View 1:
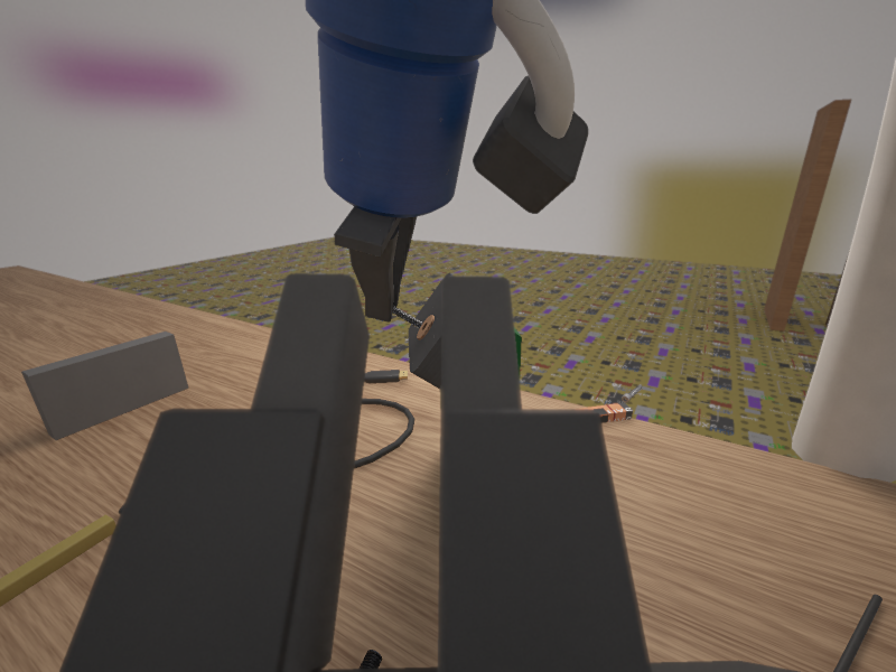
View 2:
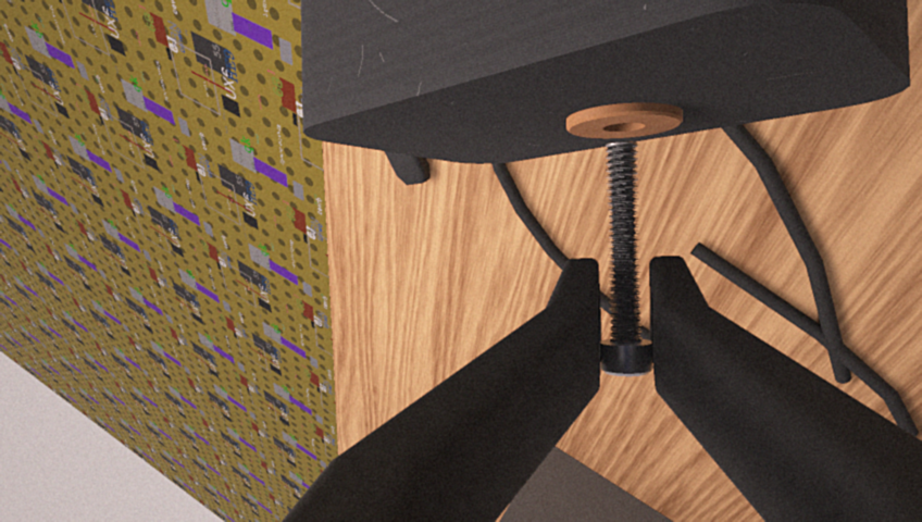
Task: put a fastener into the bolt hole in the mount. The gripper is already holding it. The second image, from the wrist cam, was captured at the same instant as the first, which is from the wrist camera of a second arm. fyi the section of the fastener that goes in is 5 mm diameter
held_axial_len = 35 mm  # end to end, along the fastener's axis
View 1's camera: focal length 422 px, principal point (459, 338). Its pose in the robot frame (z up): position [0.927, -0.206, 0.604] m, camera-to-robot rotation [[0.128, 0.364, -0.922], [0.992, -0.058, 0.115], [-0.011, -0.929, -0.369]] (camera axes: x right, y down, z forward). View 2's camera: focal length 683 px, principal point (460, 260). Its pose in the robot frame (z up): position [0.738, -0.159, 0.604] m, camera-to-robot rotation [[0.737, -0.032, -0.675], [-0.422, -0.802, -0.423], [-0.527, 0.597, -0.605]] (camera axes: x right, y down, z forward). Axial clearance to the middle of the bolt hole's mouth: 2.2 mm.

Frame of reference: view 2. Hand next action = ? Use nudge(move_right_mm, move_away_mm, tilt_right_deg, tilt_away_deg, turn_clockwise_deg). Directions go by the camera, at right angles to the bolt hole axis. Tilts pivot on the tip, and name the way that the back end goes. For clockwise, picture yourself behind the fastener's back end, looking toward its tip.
nudge(0.4, -1.2, 0, -3, 0)
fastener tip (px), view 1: (420, 325)
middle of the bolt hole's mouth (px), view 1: (424, 326)
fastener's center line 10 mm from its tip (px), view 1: (406, 317)
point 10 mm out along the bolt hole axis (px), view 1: (410, 317)
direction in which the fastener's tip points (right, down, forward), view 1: [0.83, 0.48, 0.27]
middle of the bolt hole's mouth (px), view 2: (623, 127)
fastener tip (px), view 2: (621, 143)
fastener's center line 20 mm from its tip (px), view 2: (624, 275)
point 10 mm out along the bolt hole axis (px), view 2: (625, 193)
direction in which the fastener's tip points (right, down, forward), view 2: [-0.03, -1.00, -0.04]
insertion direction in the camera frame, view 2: [-0.02, -1.00, 0.02]
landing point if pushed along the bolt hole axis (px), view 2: (621, 129)
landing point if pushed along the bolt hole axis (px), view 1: (423, 327)

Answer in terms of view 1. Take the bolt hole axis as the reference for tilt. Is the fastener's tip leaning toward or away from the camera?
It's leaning toward the camera.

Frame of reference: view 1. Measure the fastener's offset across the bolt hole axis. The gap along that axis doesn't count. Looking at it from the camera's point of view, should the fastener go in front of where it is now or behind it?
front

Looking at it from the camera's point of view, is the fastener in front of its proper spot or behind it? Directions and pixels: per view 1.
behind
